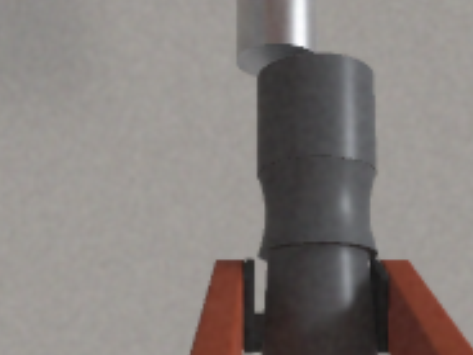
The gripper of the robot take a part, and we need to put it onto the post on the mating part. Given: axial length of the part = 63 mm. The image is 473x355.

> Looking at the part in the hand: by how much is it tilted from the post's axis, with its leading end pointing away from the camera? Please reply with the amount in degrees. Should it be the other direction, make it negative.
0
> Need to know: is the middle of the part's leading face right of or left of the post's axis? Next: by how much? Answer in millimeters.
7.3 mm right
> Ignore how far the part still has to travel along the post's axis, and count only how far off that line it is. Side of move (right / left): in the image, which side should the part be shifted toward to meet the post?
Left
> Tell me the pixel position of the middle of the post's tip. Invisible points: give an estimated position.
(277, 62)
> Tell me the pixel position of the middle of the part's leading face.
(315, 77)
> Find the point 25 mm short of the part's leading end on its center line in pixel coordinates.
(317, 202)
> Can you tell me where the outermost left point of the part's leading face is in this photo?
(257, 78)
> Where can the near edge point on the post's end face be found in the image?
(276, 43)
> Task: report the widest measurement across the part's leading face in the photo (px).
116
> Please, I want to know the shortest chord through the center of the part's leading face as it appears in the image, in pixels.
48
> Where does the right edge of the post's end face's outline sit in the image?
(318, 61)
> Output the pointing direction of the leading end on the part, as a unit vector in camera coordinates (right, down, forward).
[0.01, -0.97, 0.23]
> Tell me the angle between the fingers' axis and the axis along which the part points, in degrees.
65
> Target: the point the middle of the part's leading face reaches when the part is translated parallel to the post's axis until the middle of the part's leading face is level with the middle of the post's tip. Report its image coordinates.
(314, 61)
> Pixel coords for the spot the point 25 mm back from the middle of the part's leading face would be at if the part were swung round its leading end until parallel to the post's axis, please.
(317, 202)
